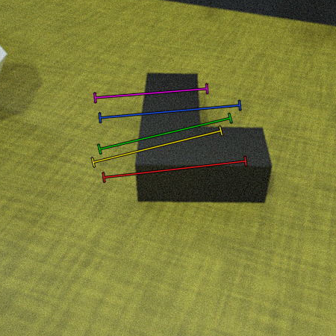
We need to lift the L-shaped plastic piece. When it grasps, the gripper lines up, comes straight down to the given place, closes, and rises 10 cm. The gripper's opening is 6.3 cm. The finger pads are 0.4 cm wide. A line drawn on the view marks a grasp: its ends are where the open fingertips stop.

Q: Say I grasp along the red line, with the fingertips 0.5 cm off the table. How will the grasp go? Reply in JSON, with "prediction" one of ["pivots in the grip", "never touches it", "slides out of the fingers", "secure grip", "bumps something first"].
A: {"prediction": "bumps something first"}
